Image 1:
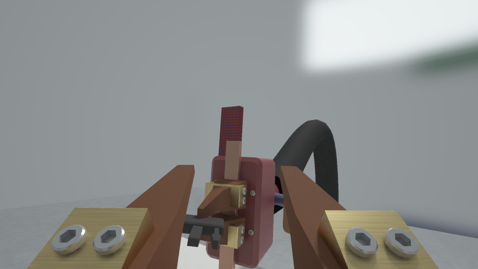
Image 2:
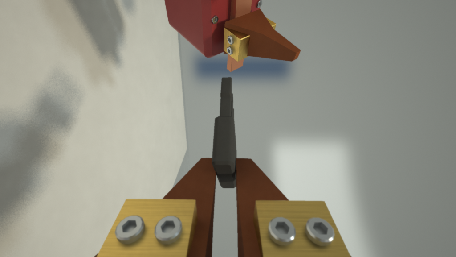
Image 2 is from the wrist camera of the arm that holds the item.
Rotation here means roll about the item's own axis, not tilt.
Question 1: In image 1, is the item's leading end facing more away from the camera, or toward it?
toward
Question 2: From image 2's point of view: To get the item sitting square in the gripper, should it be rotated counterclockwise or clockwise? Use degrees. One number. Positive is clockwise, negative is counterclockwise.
5
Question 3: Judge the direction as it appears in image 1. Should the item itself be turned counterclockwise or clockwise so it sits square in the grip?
counterclockwise
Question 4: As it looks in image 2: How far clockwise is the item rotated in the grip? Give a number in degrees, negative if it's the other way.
-5
